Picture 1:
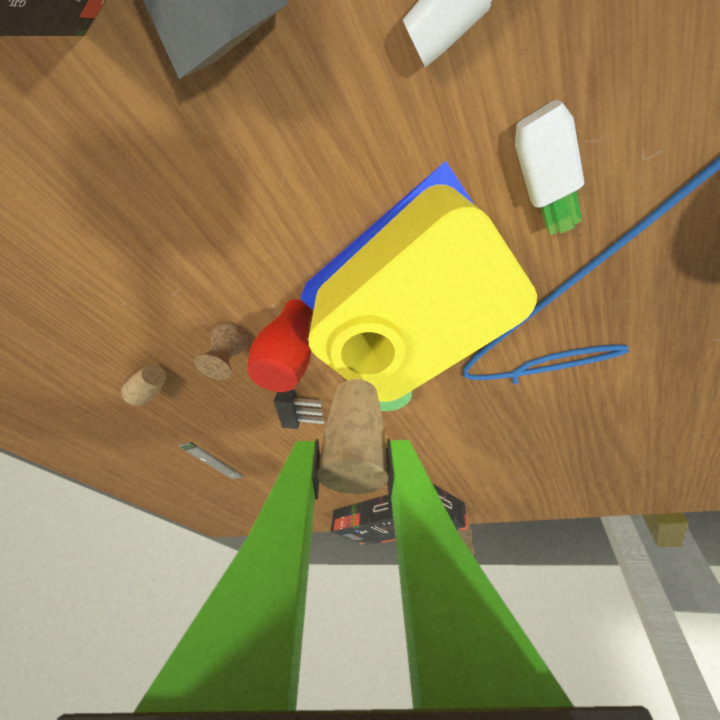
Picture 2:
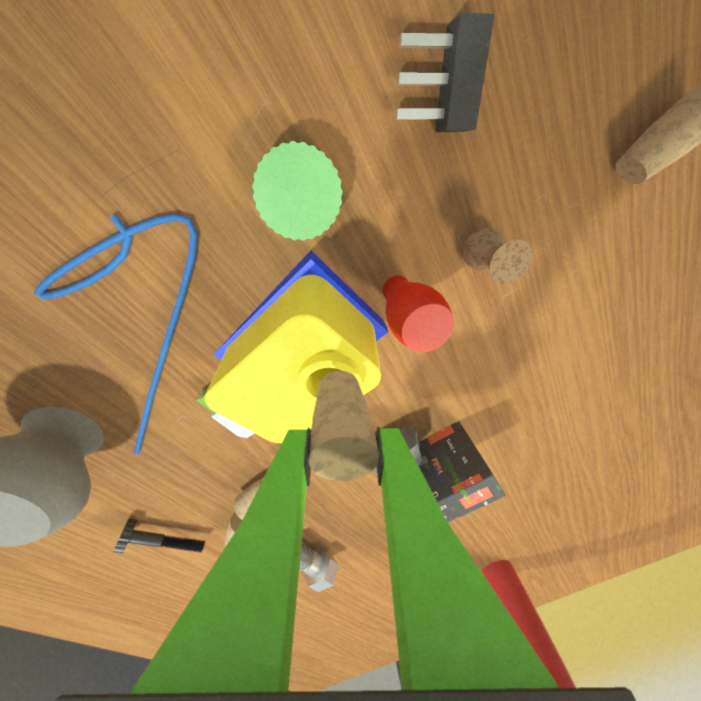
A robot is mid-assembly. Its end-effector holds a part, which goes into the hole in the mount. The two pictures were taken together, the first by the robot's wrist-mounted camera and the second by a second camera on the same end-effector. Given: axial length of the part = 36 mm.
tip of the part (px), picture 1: (356, 393)
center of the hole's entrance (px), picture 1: (367, 354)
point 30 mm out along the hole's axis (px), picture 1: (371, 408)
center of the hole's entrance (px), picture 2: (329, 385)
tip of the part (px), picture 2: (339, 386)
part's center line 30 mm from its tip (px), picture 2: (343, 444)
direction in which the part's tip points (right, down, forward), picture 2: [-0.06, -0.56, 0.82]
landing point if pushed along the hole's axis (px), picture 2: (339, 367)
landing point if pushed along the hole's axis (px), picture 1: (356, 374)

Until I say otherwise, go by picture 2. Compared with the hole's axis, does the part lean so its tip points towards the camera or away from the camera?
away

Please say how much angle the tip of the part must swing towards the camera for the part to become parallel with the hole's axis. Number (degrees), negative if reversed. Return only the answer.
4

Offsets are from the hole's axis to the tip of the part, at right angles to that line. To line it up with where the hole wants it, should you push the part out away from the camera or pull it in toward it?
Push out

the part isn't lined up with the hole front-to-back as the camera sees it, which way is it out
forward, toward the camera

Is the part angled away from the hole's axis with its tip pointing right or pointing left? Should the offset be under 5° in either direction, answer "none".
none

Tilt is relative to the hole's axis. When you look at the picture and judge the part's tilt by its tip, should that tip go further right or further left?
The tip should go further right.
